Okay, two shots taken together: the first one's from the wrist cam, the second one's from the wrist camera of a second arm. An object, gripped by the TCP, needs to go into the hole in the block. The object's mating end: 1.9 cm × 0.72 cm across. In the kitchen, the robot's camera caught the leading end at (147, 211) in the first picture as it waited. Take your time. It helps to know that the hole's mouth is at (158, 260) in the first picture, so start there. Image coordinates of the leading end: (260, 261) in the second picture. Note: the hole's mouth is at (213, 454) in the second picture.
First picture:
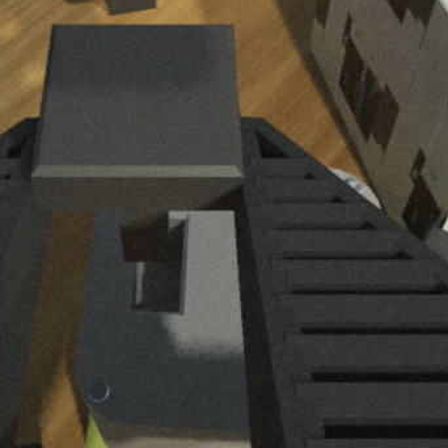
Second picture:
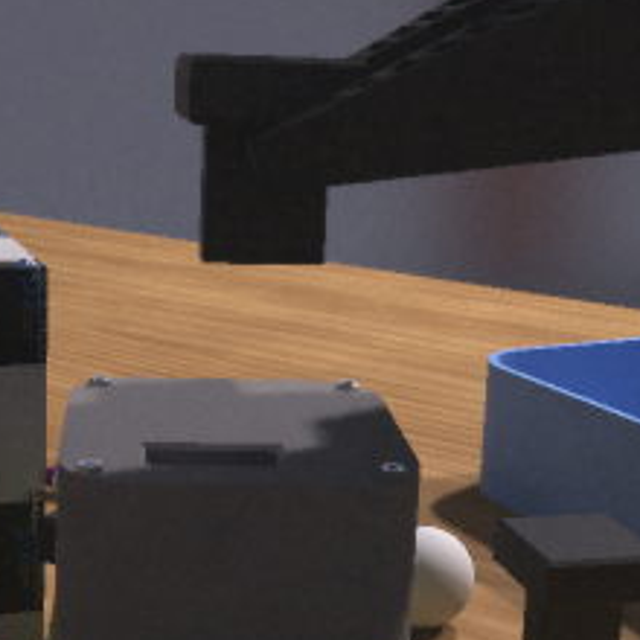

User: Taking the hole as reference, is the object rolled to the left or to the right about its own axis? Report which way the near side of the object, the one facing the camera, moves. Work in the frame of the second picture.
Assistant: right

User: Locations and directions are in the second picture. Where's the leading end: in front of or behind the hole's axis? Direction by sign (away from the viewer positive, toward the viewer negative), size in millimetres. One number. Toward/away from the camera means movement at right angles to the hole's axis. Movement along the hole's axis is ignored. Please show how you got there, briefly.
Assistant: The second picture: leading end at (260, 261), hole at (213, 454)
The first picture: leading end at (147, 211), hole at (158, 260)
Let g be the gap along the axis, d the offset away from the second picture's camera, and s the offset to the right in the second picture
s ≈ 6.5 mm
In the second picture it looks 30.4 mm out along the axis: 0.95 g + 0.3 d = 30.4
In the first picture it looks -0.8 mm across the axis (right is positive): 0.97 d - 0.26 s = -0.8
Solving: g = 31.7 mm, d = 0.9 mm
Final answer: 0.9

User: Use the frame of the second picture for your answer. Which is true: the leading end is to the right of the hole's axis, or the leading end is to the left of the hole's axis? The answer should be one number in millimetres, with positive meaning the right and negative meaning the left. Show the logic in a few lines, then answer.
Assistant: Leading end at (260, 261), hole at (213, 454)
Gap along the axis ≈ 31.7 mm
Pushed straight in, it lands at (253, 453)
Its miss has a component of 40.5 px to the right
Scale that way ≈ 6.19 px/mm
Offset = 40.5 / 6.19 = 6.5 mm
Final answer: 6.5

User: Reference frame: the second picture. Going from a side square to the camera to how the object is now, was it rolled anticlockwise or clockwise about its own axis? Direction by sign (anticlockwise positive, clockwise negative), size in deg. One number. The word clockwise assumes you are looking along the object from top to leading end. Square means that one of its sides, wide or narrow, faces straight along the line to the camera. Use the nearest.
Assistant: 8

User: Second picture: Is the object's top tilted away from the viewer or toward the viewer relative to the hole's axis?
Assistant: away
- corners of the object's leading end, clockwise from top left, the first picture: (128, 164), (169, 164), (168, 262), (124, 262)
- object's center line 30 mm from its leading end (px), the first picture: (140, 99)
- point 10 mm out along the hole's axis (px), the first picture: (155, 237)
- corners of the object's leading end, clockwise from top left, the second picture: (198, 257), (316, 258), (324, 265), (203, 263)
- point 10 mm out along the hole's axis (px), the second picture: (214, 394)
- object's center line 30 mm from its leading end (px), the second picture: (267, 69)
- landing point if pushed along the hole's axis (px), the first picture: (158, 290)

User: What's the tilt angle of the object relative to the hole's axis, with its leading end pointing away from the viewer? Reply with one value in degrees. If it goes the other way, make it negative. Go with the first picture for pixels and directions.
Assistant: 0

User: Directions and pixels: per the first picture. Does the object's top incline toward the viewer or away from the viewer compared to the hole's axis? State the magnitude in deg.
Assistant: 0 degrees
